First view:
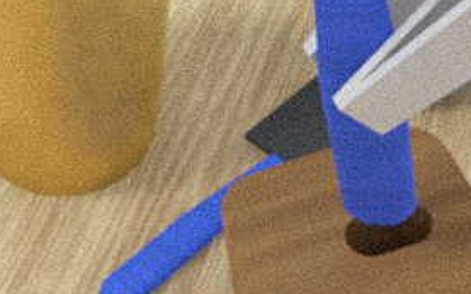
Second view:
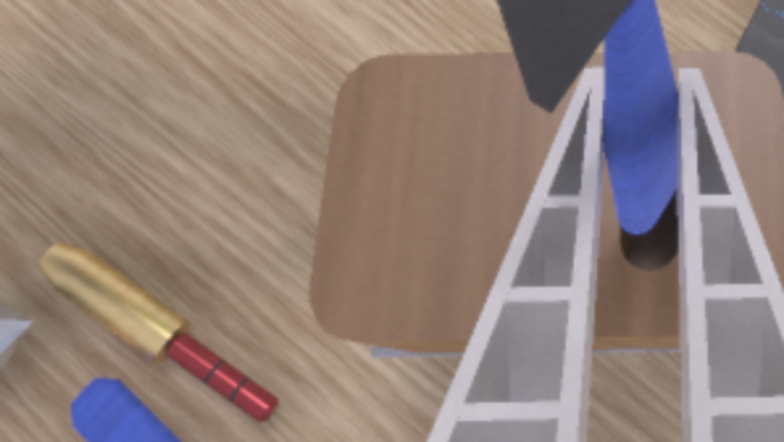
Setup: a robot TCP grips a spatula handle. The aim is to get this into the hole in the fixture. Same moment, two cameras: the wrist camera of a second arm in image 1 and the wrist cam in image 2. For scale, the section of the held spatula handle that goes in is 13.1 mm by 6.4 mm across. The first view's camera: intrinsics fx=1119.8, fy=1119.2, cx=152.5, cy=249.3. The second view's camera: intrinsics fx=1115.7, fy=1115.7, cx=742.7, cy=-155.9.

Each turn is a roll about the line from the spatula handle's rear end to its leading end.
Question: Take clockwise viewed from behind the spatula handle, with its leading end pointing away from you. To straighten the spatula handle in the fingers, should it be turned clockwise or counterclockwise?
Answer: Counterclockwise

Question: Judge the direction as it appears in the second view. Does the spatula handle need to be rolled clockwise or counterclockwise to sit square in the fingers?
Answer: Counterclockwise
